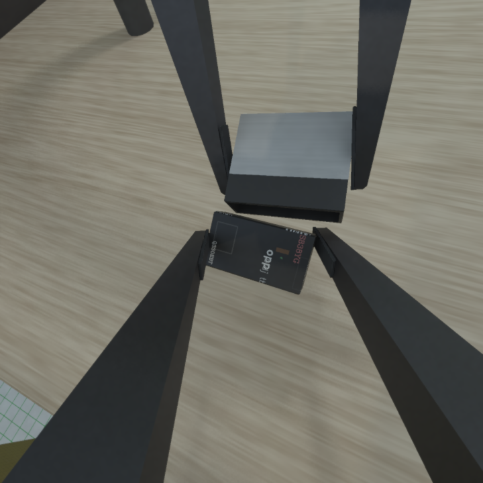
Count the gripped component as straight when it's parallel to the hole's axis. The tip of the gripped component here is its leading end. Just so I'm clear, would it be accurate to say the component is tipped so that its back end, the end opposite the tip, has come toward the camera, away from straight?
No
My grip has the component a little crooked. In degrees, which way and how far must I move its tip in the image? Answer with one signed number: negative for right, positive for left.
5°
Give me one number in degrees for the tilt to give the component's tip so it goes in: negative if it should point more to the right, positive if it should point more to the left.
+5°
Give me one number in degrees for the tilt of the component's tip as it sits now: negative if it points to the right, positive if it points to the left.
-5°
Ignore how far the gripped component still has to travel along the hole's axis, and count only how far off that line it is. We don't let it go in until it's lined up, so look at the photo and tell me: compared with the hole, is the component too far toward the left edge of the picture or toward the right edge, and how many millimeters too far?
Toward the left edge, 7.5 mm
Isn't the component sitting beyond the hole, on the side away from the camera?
Yes
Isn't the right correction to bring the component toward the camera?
Yes
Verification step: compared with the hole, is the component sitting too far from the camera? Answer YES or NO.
YES
